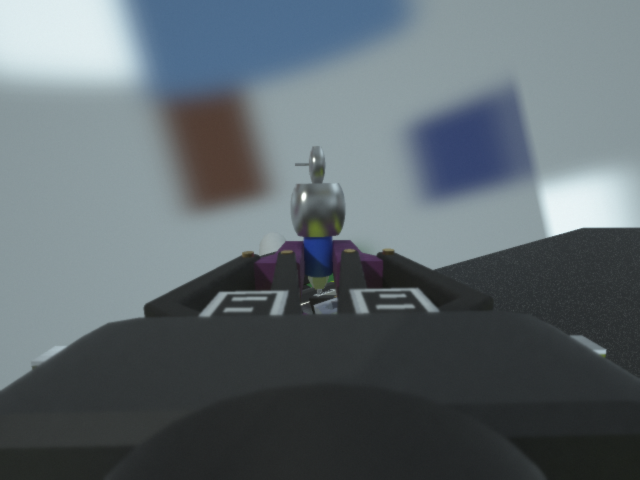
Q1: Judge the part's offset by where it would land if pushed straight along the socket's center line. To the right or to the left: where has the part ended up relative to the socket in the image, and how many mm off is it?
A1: To the left, 5.8 mm
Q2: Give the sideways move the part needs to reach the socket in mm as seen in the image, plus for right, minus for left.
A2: +5.8 mm
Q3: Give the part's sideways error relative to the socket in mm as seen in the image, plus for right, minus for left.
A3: -5.8 mm
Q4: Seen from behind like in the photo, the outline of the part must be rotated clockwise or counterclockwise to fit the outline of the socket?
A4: counterclockwise
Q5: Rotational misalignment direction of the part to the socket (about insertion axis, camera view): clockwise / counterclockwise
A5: clockwise
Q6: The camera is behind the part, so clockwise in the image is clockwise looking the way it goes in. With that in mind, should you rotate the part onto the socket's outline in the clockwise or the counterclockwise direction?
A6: Rotate it in the counterclockwise direction.
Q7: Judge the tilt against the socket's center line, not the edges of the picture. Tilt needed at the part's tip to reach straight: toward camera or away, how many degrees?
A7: Toward, 4°
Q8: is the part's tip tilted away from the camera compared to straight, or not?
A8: yes
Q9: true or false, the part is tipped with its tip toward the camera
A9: false
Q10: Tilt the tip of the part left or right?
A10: Right
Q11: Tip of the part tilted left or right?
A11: Left
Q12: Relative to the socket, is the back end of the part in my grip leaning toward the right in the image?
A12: Yes
